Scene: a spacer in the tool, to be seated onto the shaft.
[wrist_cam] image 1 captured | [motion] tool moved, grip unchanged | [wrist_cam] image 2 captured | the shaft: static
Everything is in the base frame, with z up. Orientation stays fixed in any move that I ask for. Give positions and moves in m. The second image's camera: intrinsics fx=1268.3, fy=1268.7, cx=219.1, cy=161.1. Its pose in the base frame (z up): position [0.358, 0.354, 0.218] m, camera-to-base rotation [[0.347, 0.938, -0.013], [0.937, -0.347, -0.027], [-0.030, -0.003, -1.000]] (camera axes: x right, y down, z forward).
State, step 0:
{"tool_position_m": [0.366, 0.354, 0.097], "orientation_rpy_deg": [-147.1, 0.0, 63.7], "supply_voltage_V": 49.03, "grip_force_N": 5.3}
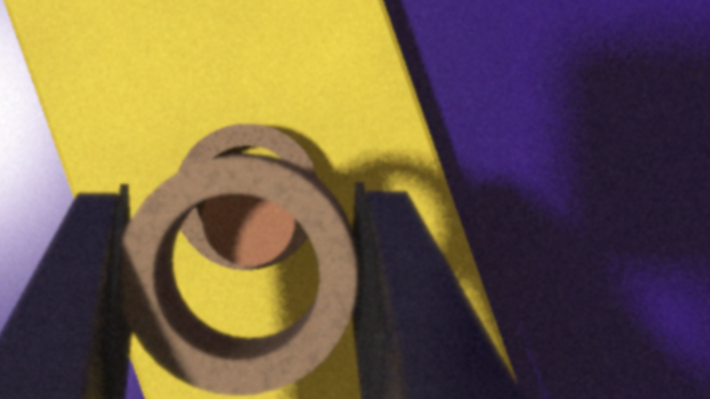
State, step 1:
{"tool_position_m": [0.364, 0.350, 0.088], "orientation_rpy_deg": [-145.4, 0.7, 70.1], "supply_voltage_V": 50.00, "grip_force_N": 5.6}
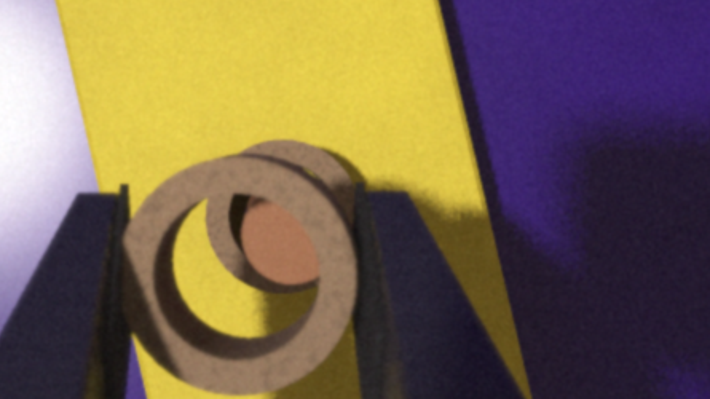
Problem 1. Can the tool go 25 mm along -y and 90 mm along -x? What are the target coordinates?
[0.274, 0.325, 0.088]

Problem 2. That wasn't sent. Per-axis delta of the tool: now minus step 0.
[-0.002, -0.004, -0.009]

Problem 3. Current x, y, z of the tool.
[0.364, 0.350, 0.088]

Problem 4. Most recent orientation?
[-145.4, 0.7, 70.1]
